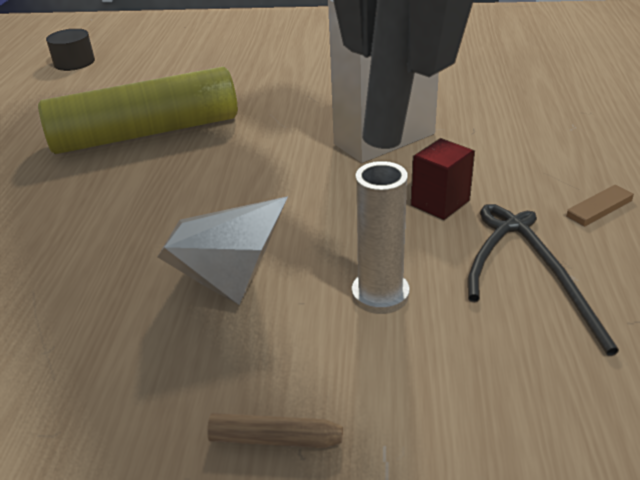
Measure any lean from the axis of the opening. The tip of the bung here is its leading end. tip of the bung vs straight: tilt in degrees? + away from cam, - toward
+2°

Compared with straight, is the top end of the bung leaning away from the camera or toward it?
Toward

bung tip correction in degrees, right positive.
7

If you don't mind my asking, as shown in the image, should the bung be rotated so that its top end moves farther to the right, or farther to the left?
Its top end should move 7° farther to the left.

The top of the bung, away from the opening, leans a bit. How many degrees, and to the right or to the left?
7° to the right
